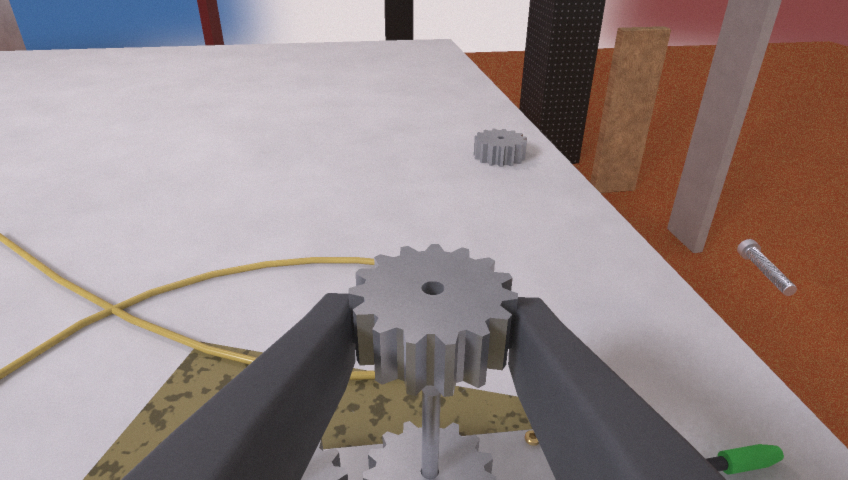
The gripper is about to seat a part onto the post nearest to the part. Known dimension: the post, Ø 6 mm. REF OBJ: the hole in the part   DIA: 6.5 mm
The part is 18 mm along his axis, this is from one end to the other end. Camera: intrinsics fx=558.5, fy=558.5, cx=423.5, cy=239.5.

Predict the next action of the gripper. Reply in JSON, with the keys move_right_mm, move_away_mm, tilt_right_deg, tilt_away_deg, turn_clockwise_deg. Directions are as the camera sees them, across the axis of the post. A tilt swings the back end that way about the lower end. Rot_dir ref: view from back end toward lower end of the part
{"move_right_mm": 0.1, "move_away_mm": -0.1, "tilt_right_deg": 0, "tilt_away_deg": 0, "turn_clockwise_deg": 0}
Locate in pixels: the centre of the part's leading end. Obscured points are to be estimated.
(432, 337)
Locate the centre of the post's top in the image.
(431, 389)
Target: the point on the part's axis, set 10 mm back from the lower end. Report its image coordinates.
(432, 310)
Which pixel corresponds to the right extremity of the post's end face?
(440, 389)
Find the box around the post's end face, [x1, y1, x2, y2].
[422, 382, 440, 396]
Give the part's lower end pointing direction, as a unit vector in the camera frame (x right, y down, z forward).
[-0.01, 0.85, 0.52]
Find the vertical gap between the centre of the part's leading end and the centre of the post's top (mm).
21.4 mm
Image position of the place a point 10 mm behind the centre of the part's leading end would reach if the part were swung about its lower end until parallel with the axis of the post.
(432, 310)
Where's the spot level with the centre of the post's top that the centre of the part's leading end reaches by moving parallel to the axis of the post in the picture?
(431, 388)
